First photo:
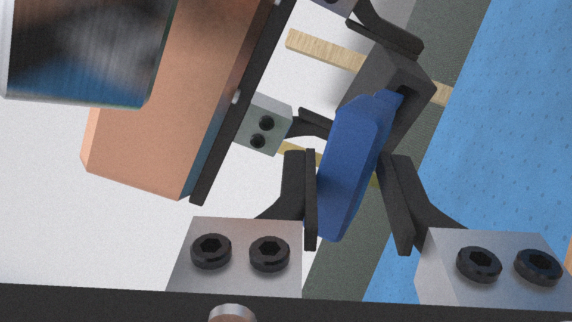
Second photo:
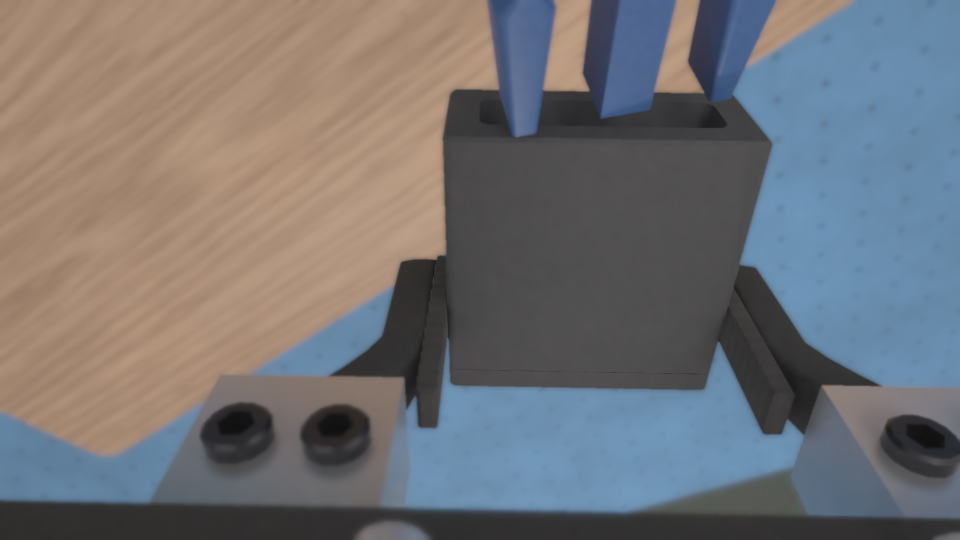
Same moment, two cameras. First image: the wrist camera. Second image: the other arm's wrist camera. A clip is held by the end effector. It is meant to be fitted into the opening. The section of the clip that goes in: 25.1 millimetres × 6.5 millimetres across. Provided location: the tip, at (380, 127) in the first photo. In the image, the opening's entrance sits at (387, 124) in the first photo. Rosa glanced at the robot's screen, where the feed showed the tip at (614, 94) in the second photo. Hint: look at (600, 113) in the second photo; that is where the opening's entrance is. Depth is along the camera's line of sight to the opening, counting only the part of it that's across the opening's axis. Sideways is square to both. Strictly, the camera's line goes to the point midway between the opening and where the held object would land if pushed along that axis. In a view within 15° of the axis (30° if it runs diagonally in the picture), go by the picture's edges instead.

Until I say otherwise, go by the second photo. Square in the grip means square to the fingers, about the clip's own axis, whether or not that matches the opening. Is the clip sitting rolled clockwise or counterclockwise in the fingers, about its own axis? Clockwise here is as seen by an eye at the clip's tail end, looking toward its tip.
Clockwise

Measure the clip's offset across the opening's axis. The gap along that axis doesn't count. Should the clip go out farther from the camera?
Yes

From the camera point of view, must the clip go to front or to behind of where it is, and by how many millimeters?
To behind, 2.3 mm

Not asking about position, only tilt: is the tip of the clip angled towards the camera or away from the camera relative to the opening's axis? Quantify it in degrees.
Away, 24 degrees

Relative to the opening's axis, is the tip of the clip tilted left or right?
Left

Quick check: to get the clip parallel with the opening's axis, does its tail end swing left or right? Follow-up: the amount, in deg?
Left, 2 degrees

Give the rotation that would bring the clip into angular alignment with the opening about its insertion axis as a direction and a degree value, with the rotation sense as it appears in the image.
clockwise 12 deg

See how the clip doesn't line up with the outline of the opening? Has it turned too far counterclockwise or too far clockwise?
counterclockwise
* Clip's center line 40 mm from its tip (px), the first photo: (346, 169)
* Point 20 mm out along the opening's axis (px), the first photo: (400, 157)
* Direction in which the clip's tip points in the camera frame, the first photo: [0.38, -0.30, 0.88]
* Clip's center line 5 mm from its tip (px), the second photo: (621, 55)
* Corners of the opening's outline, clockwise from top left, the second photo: (480, 99), (712, 102), (730, 128), (478, 124)
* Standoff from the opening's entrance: 2.9 mm
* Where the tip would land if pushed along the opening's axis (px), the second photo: (611, 122)
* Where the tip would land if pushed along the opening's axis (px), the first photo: (378, 123)

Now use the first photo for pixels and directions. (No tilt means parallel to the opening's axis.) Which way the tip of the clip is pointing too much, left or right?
It points too much to the right.

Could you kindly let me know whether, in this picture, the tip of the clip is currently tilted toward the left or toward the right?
The tip is tilted toward the right.
